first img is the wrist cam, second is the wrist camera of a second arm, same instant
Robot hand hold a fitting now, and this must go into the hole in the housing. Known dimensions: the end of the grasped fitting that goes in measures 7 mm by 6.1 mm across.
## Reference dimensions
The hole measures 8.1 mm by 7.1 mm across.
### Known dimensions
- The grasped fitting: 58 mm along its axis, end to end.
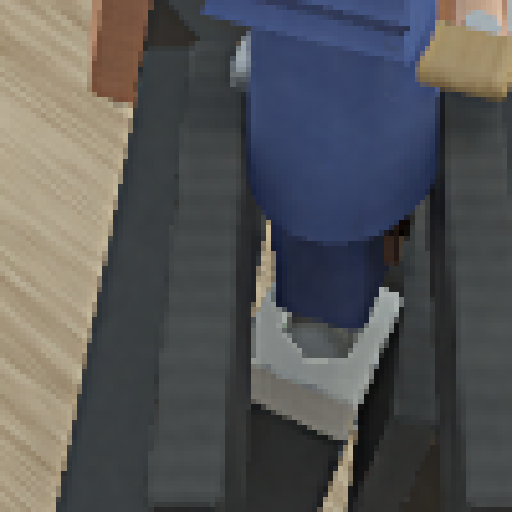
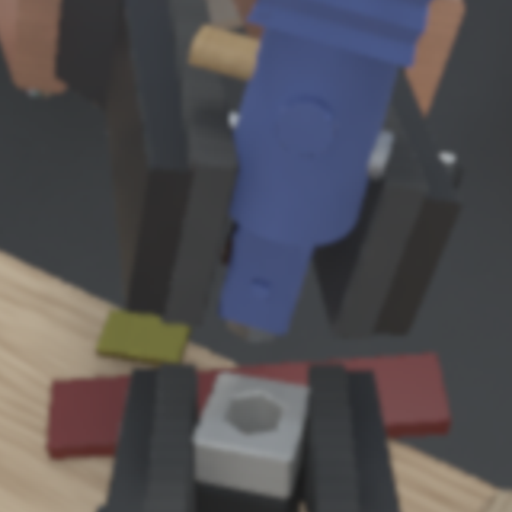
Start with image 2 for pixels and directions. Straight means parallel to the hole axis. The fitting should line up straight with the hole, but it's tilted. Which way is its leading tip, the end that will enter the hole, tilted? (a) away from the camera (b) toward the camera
a

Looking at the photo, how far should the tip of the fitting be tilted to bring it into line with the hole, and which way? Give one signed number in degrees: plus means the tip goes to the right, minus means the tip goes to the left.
11°

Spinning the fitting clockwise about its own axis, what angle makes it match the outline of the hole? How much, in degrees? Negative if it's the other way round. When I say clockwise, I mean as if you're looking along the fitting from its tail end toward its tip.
2

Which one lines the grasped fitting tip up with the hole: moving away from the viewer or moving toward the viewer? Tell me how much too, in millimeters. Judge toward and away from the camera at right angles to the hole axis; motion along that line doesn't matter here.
Toward, 4 mm

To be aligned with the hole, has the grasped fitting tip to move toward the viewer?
Yes

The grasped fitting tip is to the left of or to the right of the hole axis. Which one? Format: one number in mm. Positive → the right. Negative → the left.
-1
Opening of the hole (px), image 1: [323, 323]
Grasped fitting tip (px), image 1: [344, 295]
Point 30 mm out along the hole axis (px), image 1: [383, 141]
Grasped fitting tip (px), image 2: [252, 325]
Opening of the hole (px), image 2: [254, 412]
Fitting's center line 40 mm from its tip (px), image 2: [337, 25]
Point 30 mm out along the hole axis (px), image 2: [260, 210]
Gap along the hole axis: 11 mm
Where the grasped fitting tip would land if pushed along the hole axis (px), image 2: [250, 393]
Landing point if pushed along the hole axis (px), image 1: [323, 356]

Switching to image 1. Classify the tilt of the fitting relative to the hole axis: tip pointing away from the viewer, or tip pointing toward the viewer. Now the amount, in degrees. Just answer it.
Toward, 1°
